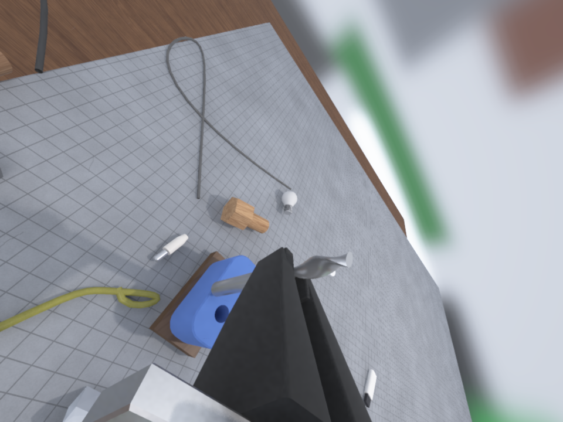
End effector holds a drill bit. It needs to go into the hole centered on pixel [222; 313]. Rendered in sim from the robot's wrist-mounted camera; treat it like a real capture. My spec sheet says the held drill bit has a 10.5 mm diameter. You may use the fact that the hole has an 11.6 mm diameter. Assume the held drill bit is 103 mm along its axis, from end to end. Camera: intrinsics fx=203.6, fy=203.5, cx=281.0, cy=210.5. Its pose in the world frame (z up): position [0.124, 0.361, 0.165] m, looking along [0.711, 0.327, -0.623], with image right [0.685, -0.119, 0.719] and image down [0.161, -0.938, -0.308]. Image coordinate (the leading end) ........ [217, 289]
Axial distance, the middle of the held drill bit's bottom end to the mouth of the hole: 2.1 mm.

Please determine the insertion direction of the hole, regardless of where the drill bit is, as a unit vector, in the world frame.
[0.00, 0.00, -1.00]

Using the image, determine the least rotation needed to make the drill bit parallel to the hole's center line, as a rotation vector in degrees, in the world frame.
[3, -2, 0]

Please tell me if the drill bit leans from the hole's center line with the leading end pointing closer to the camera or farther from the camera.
Closer

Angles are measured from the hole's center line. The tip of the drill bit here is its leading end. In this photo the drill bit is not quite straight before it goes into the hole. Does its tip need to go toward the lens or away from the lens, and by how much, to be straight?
Away from the lens, 2°

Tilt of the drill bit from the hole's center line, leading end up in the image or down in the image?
Down

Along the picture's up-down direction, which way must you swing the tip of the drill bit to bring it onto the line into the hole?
Upward

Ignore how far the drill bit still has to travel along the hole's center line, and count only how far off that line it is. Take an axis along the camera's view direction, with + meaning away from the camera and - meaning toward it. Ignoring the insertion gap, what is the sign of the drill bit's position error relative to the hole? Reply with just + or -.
-

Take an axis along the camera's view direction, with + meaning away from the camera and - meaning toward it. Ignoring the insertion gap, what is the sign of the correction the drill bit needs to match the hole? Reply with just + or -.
+

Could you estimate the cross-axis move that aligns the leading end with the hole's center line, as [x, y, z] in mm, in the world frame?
[4.9, -17.0, 0.0]
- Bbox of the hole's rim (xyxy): [214, 304, 229, 322]
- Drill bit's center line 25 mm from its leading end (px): [238, 284]
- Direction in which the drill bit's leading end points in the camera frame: [-0.74, 0.35, 0.58]
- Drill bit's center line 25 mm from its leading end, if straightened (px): [237, 286]
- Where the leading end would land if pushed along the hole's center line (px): [215, 289]
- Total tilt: 4°
